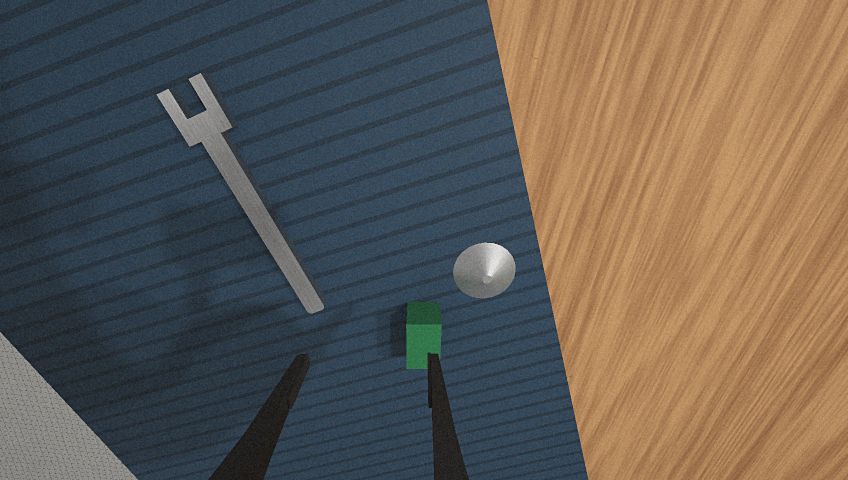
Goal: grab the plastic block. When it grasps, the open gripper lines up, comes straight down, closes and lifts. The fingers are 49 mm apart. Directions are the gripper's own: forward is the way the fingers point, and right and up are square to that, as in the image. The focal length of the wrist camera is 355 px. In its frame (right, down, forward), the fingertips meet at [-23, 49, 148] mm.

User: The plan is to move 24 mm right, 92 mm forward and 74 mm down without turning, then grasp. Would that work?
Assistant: Yes
